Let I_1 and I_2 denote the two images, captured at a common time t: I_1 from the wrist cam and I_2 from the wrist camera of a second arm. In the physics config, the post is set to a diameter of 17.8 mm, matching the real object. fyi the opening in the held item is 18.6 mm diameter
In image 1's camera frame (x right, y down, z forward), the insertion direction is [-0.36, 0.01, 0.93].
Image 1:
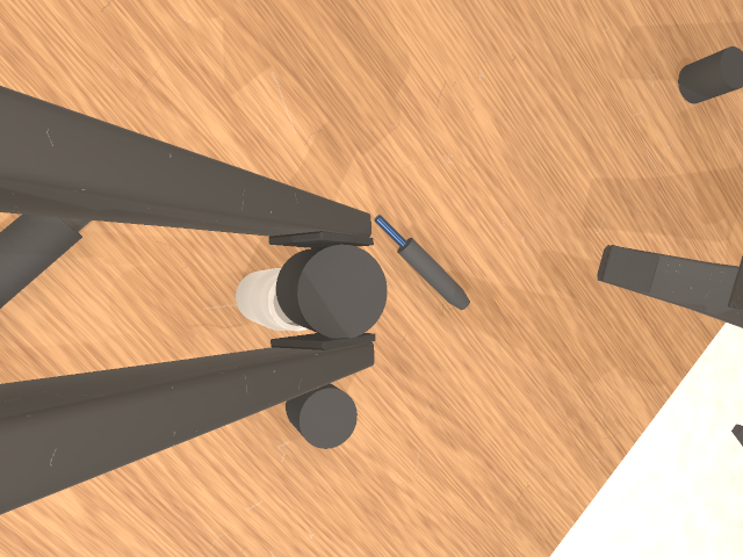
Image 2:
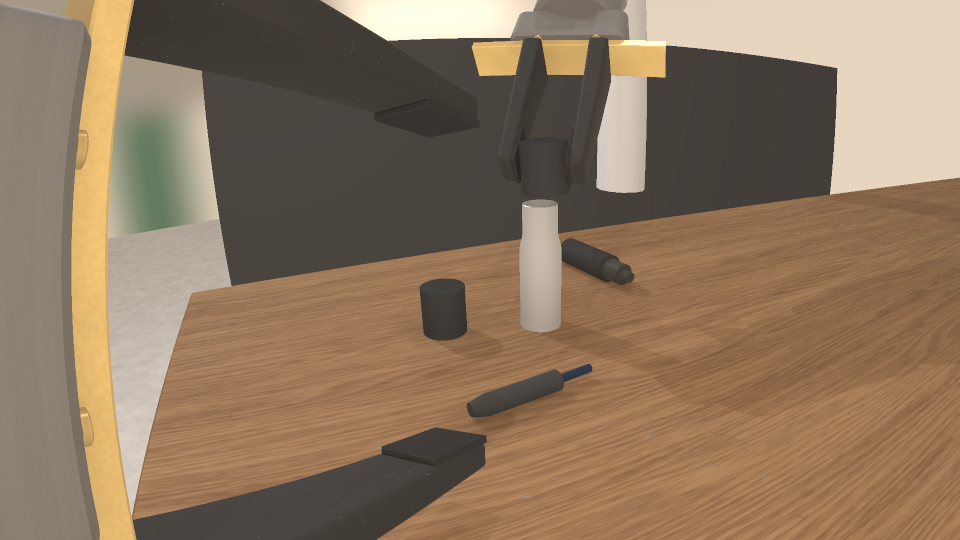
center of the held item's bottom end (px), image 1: (315, 288)
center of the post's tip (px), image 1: (298, 301)
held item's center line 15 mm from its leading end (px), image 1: (331, 290)
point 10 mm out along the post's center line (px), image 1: (306, 302)
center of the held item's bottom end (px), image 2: (545, 192)
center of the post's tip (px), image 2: (539, 203)
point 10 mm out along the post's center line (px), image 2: (539, 183)
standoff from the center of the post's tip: 6 mm
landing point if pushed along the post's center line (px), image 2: (545, 205)
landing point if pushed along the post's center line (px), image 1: (309, 288)

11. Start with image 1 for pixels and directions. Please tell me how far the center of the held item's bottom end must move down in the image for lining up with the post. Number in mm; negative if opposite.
4

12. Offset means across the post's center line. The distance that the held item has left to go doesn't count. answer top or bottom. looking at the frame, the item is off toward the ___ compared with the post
top

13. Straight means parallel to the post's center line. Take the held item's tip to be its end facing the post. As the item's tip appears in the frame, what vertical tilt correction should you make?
Tip tilted down

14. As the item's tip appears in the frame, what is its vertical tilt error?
Tip tilted up
